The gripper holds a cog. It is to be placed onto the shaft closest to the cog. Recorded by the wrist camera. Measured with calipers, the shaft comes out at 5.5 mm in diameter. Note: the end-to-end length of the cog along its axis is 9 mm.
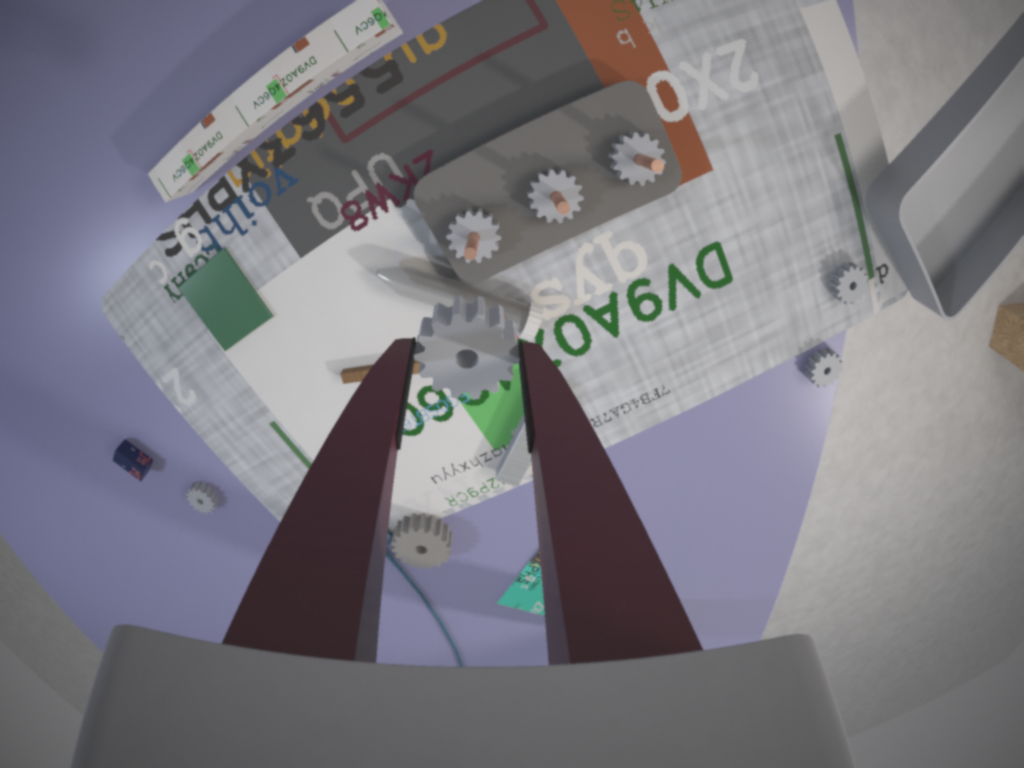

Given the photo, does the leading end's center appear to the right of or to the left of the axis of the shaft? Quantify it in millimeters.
3.7 mm right
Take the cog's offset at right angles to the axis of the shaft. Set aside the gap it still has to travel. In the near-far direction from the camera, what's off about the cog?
It's too near the camera.
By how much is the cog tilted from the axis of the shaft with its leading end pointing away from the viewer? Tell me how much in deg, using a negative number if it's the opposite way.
-8
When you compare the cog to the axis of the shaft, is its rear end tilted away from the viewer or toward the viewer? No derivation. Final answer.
Away
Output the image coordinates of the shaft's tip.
(470, 253)
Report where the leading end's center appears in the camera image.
(467, 339)
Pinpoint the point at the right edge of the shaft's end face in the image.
(476, 255)
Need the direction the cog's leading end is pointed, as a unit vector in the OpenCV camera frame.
[-0.05, -0.62, 0.79]
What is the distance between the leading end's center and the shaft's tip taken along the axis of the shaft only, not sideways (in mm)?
90.2
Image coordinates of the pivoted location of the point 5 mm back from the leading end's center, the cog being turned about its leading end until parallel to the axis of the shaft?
(466, 347)
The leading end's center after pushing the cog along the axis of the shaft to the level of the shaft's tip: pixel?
(480, 249)
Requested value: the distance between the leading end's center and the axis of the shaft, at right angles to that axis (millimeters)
4.5
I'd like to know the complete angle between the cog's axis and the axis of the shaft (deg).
9
